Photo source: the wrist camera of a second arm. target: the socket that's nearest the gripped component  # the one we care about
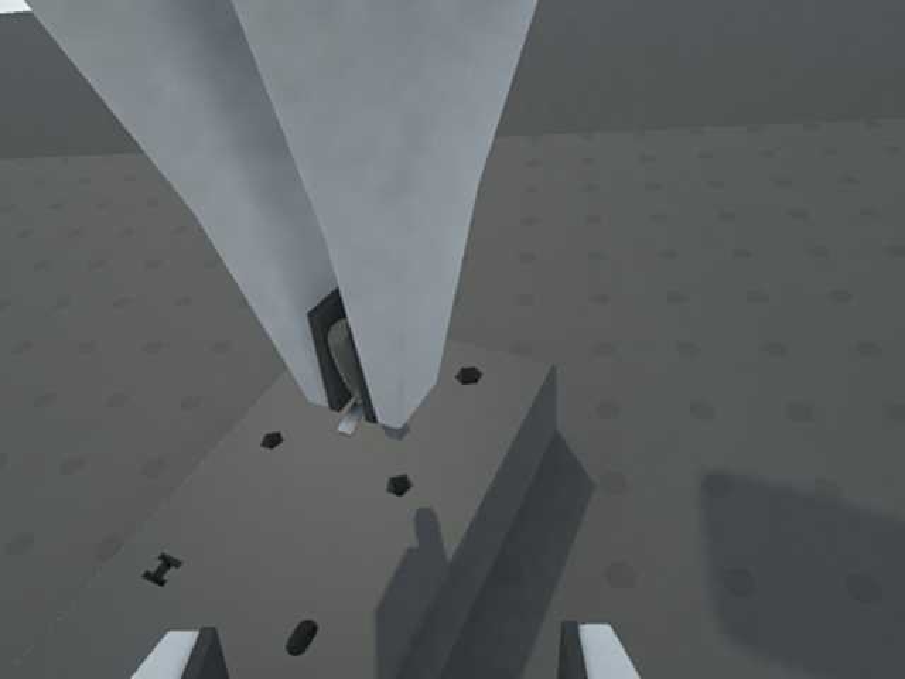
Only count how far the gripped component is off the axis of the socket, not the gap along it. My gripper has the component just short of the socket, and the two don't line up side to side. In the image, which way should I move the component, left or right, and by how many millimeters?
Left, 2.2 mm

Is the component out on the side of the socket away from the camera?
Yes

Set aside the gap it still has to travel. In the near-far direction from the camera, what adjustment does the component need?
Move it nearer the camera.

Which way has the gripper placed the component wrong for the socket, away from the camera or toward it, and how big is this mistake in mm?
Away from the camera, 2.4 mm.

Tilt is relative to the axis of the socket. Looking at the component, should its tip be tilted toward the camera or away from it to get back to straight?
toward

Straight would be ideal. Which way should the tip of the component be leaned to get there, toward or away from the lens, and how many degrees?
Toward the lens, 11°

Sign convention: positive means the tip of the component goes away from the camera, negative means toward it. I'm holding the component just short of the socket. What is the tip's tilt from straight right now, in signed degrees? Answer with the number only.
11

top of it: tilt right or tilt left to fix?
right
